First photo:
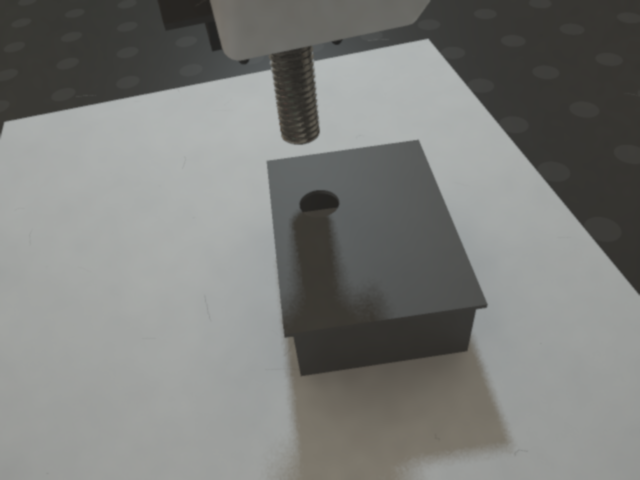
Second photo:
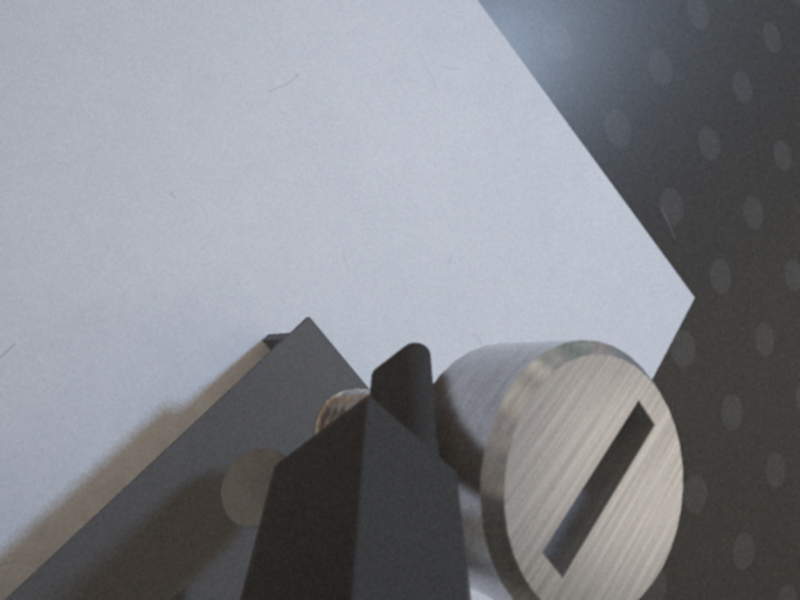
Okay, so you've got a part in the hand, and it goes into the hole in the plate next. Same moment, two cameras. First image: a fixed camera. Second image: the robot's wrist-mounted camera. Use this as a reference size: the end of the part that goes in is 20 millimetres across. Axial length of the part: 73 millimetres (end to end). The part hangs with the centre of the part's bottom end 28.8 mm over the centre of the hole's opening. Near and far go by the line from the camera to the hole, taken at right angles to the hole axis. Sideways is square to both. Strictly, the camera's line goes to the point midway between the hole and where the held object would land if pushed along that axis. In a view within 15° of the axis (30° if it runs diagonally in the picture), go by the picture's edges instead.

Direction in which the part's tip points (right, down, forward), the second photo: [-0.52, 0.08, 0.85]
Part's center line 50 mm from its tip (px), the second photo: (488, 459)
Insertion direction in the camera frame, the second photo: [-0.50, 0.07, 0.86]
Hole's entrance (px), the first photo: (319, 203)
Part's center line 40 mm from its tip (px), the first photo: (291, 59)

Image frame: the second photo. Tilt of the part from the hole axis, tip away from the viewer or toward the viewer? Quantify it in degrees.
Toward, 0.6°

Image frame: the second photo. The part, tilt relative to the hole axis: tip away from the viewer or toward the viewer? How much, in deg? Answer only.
Toward, 0.6°

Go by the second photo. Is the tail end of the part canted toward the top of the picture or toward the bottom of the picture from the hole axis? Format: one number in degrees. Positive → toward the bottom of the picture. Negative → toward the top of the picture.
-1.2
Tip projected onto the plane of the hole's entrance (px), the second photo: (304, 419)
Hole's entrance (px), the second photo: (260, 488)
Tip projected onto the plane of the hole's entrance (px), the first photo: (305, 178)
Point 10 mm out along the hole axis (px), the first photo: (317, 188)
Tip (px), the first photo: (300, 134)
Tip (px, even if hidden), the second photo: (350, 430)

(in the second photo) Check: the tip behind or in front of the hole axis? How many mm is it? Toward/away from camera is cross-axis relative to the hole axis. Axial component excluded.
Behind, 4 mm

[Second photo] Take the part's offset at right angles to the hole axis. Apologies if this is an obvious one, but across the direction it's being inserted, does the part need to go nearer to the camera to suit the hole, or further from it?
nearer

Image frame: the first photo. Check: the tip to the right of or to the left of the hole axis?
Left

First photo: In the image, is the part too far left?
Yes
